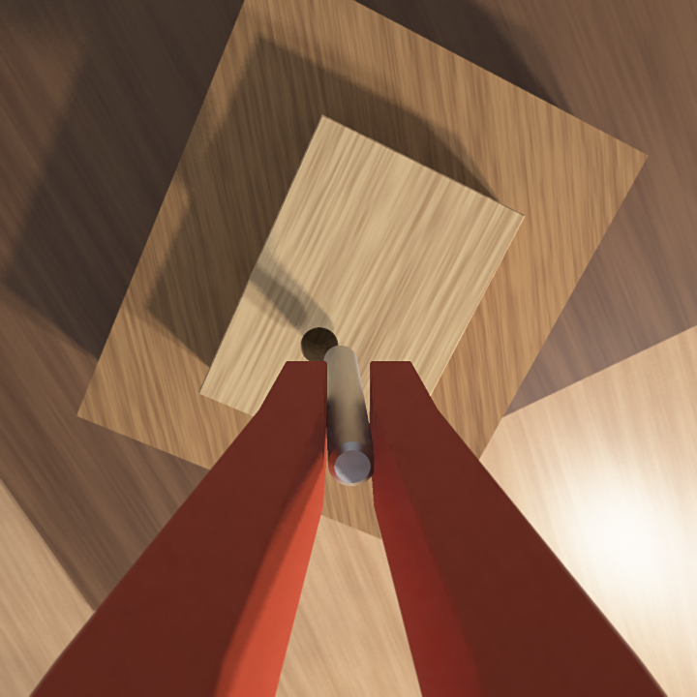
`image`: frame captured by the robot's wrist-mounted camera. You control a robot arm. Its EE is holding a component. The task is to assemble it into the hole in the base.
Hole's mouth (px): (319, 345)
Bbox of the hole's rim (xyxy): [300, 327, 338, 363]
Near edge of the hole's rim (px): (318, 327)
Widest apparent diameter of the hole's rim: 38 px
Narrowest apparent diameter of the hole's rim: 36 px
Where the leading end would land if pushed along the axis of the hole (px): (339, 352)
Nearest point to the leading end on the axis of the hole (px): (319, 352)
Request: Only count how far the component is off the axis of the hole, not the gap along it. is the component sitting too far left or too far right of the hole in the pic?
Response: too far right
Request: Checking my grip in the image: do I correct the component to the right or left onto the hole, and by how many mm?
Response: Left, 5 mm
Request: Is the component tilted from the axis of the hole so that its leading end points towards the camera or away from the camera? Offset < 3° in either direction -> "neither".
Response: neither
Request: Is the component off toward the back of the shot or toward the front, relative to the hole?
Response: Toward the back
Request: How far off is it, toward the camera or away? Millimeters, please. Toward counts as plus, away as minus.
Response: -2 mm
